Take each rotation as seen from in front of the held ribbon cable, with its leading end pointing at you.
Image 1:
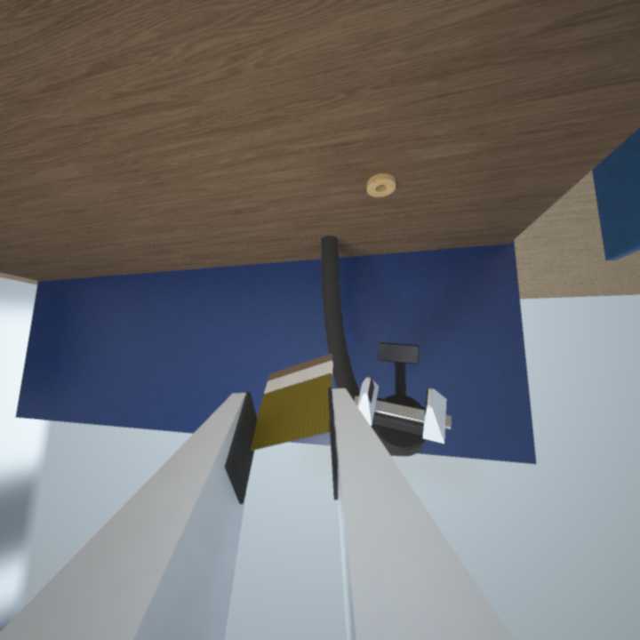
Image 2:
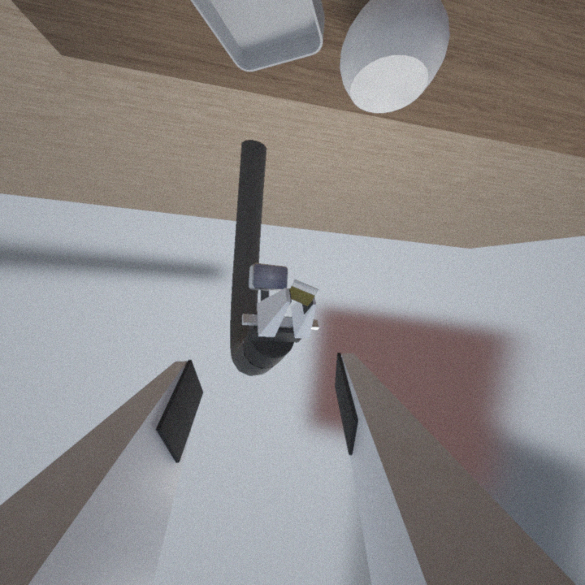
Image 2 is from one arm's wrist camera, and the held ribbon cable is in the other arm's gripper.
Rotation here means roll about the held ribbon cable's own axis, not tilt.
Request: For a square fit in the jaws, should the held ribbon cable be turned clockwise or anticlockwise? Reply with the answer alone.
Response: Anticlockwise
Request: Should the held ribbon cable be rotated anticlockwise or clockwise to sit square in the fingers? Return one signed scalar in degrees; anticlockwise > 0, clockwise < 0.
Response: +24
